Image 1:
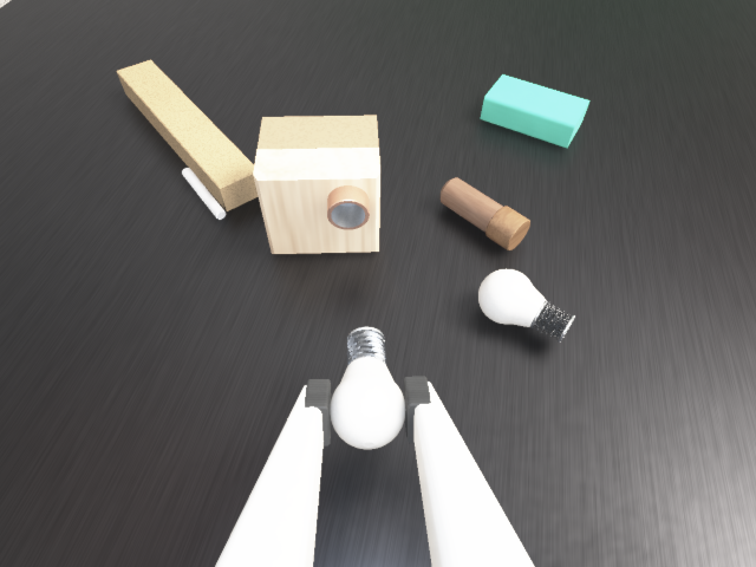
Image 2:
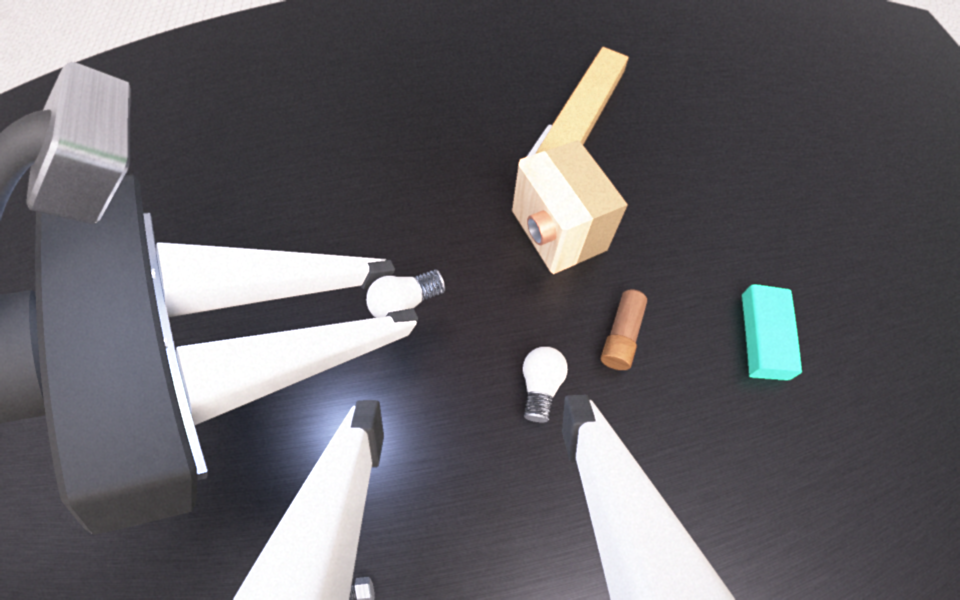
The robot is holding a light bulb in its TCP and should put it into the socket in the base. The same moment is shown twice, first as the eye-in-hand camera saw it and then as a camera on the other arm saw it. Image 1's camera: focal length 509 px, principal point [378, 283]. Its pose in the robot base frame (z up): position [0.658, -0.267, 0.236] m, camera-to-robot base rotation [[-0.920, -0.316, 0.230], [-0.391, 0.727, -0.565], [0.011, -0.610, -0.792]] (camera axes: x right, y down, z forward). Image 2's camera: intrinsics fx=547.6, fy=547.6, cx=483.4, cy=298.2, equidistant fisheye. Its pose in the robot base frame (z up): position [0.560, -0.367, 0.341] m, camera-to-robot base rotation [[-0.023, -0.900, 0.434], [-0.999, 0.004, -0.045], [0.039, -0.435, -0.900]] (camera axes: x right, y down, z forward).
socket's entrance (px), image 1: [348, 215]
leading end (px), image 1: [366, 337]
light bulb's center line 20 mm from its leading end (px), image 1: [367, 384]
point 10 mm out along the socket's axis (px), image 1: [348, 232]
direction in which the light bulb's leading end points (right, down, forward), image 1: [-0.04, -0.72, 0.69]
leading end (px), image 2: [440, 280]
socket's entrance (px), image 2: [534, 230]
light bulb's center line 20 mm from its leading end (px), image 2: [406, 293]
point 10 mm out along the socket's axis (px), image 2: [519, 237]
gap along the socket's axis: 62.8 mm
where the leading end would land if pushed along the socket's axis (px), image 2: [539, 239]
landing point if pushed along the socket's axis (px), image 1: [362, 216]

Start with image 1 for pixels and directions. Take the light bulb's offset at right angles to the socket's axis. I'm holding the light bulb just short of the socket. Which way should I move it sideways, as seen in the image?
Left.

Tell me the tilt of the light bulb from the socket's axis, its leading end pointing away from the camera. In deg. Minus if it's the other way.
6.1

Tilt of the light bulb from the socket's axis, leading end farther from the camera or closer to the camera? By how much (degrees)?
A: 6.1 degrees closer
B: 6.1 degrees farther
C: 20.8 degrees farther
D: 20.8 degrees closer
B
